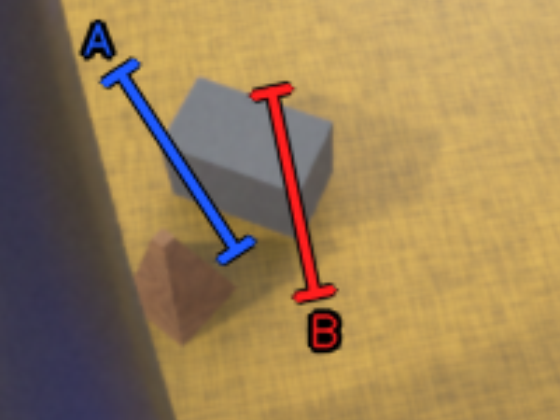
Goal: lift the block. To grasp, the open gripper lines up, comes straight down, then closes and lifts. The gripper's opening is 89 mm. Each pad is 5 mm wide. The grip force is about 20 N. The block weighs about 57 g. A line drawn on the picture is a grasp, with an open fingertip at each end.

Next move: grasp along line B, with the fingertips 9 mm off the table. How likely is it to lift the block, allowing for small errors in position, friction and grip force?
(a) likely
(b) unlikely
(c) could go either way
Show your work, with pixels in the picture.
Open fingertips: (271, 92) and (314, 293)
Way in: clear.
The fingers overlap it by 28 mm from their tips.
Width at the pads: 39 mm
Once gripped, the pads press on it about 15° from head-on.
Weight: about 57 g
Center of mass: (250, 159), 16 mm horizontally from the middle of where it's gripped
The pads can hold that.
Answer: a
